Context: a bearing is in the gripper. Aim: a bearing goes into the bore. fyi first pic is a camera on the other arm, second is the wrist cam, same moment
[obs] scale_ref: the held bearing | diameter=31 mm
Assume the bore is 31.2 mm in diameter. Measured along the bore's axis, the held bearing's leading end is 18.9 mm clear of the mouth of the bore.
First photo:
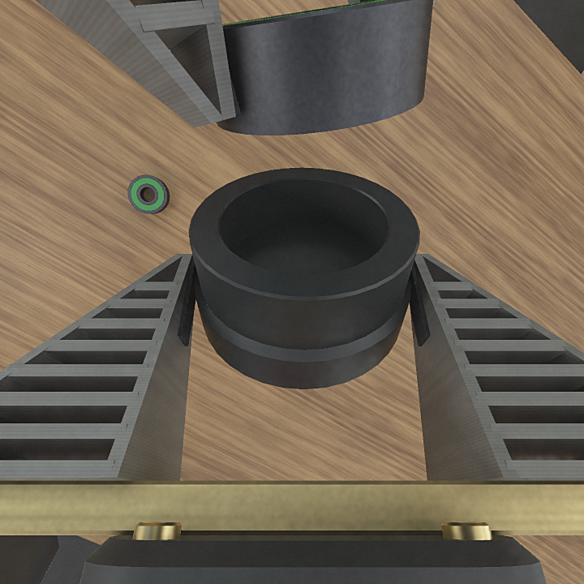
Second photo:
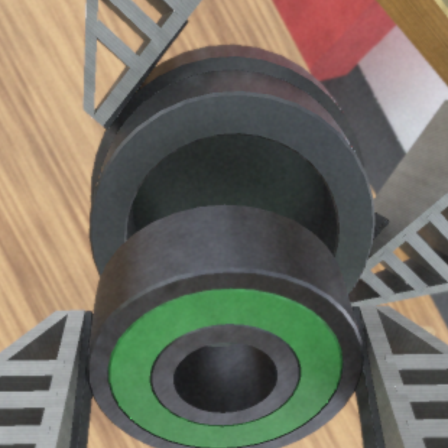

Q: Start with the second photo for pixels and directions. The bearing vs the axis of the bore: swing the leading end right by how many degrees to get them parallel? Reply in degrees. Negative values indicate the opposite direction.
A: 0
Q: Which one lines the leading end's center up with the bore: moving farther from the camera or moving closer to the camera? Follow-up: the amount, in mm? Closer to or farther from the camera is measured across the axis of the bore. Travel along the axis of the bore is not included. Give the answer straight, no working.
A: closer, 0.1 mm
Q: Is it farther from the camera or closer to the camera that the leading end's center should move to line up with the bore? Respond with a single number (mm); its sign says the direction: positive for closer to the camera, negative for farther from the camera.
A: 0.1
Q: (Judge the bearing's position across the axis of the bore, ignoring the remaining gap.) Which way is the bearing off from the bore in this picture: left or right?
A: left
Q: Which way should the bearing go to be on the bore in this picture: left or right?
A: right
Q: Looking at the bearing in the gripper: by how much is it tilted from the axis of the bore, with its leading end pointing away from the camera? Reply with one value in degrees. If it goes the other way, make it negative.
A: -9
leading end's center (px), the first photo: [316, 104]
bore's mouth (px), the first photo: [303, 217]
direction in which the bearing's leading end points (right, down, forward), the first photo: [0.12, 0.78, 0.62]
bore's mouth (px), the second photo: [231, 242]
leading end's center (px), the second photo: [220, 313]
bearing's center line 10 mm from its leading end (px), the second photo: [224, 371]
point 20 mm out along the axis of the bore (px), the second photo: [239, 315]
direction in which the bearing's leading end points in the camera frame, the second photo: [-0.03, -0.72, 0.69]
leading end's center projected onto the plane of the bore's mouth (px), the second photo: [215, 244]
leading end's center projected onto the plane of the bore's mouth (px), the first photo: [311, 212]
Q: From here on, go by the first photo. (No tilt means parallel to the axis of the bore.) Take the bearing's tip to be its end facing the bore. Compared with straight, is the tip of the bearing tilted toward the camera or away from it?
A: The tip is tilted 6° toward the camera.
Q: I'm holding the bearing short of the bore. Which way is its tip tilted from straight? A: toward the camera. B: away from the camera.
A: A
